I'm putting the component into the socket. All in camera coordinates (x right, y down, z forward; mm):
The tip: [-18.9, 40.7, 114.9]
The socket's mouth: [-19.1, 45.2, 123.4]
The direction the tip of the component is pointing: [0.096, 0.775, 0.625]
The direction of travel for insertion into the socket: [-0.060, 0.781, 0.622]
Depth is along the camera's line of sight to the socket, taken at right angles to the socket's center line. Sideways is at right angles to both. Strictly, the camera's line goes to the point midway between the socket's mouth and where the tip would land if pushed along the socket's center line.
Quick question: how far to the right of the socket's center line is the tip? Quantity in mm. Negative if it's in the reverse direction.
-1.0
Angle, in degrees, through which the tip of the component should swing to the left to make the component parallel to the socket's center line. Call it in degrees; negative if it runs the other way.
9
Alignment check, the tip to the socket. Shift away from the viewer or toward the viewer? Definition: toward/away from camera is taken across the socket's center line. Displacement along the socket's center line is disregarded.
Away
